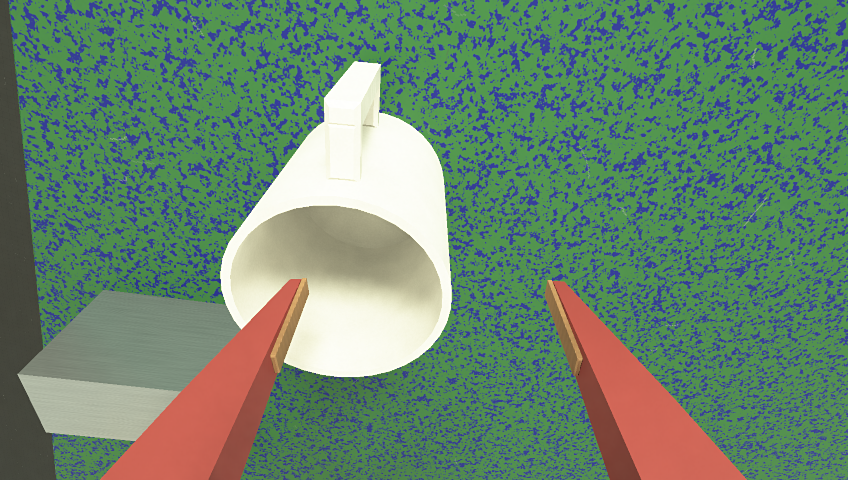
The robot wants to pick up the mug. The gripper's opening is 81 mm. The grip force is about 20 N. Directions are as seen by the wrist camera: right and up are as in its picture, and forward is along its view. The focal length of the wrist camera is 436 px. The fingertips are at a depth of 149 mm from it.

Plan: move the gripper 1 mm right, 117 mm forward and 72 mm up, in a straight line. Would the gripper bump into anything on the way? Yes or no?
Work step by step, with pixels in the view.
Path of the gripper's tip: [426, 286] to [427, 147]
Height above the table: 113 mm to -25 mm
After 99 mm, a finger hits the mug at [238, 247].
Answer: Yes

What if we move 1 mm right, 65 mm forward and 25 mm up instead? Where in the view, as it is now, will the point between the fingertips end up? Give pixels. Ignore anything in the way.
[428, 220]

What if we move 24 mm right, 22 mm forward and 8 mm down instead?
[487, 301]
